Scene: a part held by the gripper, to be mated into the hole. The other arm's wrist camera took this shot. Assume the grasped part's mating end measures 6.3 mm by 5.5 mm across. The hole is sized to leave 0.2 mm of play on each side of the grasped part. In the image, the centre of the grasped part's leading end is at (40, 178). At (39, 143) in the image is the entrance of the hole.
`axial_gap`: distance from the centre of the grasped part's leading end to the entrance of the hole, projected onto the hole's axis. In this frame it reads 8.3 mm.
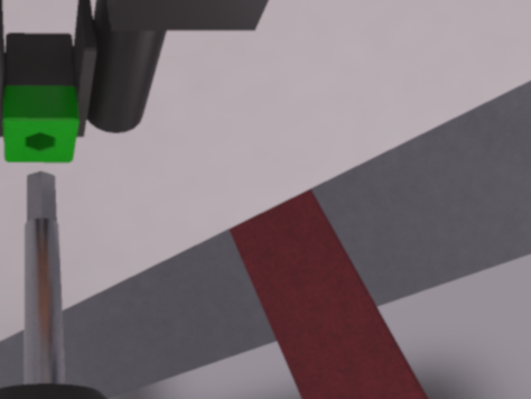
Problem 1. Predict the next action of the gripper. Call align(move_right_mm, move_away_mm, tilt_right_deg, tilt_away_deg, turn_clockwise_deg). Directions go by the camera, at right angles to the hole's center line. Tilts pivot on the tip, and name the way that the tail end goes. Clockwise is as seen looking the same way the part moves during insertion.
align(0.0, 0.1, 0, 0, 0)
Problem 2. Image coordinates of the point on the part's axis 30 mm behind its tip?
(44, 342)
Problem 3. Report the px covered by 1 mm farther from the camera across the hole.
2.8
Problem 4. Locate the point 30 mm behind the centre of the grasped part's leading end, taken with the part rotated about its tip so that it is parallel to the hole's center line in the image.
(44, 342)
